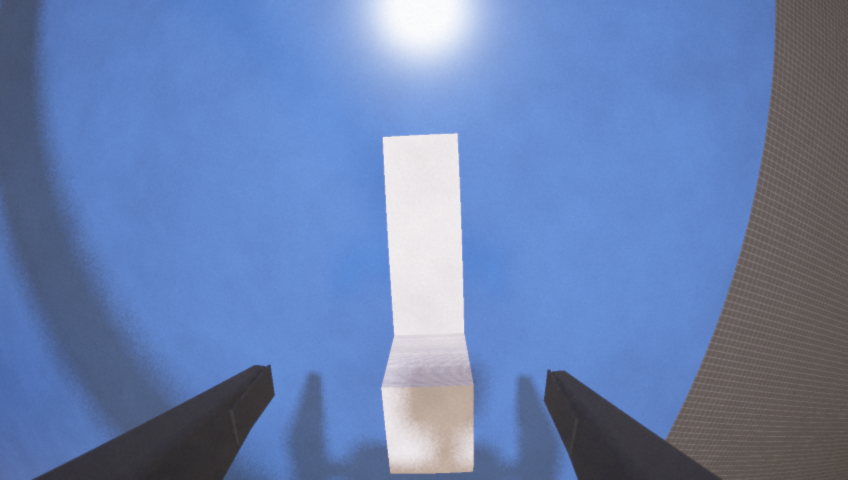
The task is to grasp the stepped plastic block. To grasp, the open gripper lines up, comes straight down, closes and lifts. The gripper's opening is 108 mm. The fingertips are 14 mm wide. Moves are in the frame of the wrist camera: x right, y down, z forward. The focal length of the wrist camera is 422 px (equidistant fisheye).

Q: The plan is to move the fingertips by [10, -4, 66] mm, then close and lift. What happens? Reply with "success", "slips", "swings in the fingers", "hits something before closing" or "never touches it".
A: success
